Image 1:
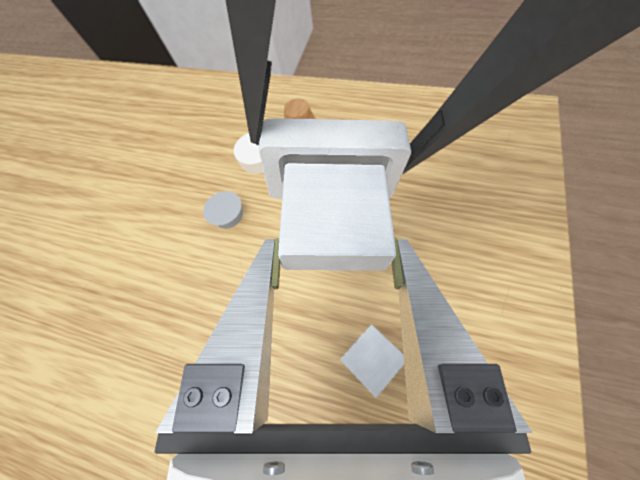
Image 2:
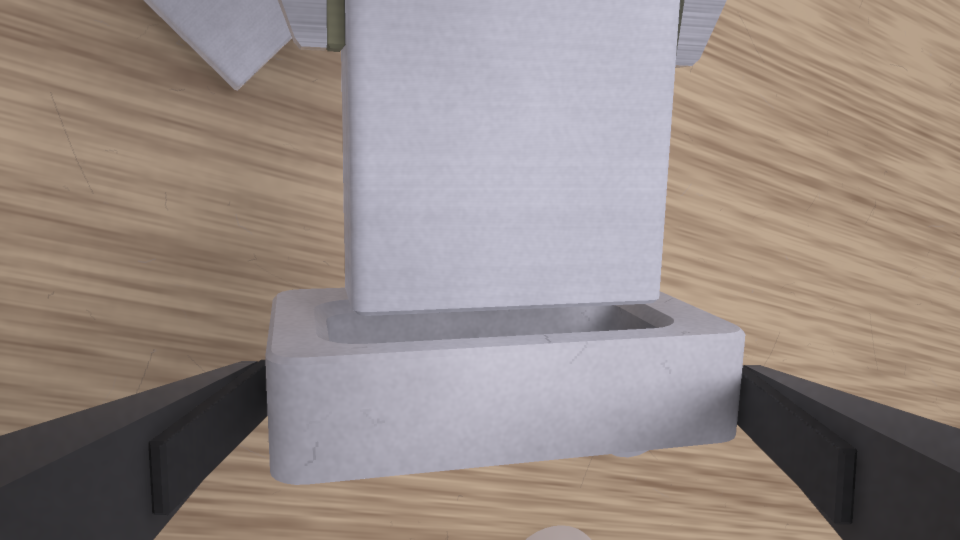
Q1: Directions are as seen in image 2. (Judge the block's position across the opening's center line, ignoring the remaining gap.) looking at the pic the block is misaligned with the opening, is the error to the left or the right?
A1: to the right

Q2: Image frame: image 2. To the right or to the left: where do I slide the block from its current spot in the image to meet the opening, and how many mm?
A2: To the left, 1.2 mm

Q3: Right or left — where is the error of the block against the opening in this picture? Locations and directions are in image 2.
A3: Right

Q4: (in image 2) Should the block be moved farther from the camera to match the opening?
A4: Yes

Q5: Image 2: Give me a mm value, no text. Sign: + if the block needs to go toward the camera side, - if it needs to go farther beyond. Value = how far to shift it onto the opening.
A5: -1.7

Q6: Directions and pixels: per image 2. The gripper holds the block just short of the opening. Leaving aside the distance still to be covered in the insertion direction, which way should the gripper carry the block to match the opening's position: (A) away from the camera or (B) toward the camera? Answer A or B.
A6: A
